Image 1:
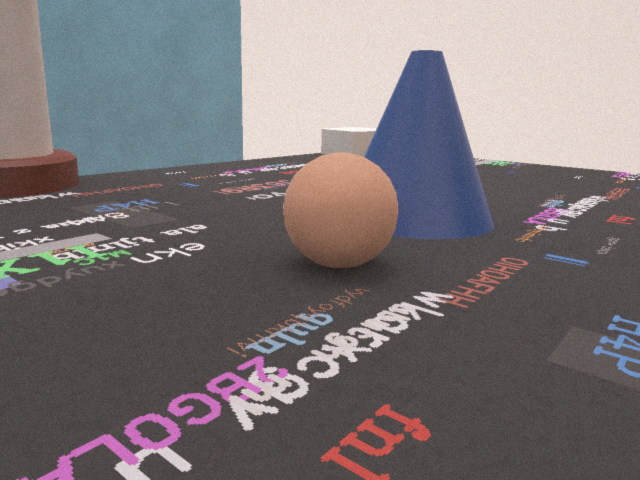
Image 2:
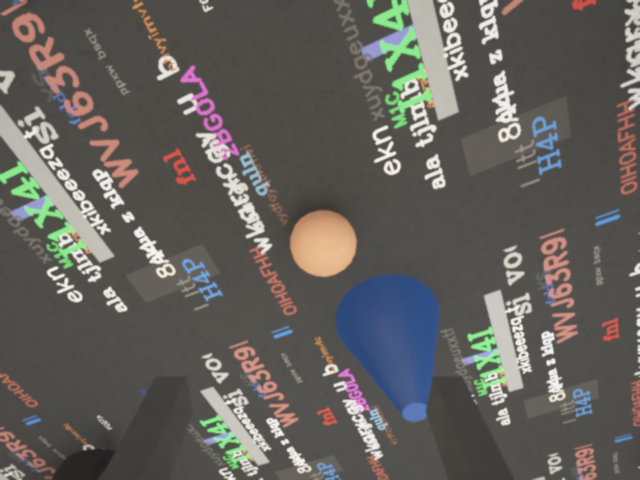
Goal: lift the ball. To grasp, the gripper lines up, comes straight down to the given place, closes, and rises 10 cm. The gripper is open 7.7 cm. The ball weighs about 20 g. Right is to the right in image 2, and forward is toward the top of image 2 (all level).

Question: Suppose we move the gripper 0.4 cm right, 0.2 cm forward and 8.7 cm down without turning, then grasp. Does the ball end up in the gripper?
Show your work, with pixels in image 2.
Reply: Open fingertips: [248, 260] and [388, 261]
Their height above the table: 4.2 cm
Way in: clear.
Between the pads: nothing. They close 0.2 cm short of it.
Answer: No.

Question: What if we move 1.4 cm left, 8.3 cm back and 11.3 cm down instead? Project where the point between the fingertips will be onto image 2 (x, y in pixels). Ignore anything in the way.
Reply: [292, 348]

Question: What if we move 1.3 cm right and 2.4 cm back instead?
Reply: [349, 440]

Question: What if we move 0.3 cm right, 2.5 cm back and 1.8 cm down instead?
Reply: [320, 400]

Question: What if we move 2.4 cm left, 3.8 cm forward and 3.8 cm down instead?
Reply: [246, 239]

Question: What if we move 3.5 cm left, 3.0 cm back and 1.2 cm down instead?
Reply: [222, 423]

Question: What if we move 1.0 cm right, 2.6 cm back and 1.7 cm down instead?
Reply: [336, 405]

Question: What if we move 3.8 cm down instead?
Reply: [311, 320]
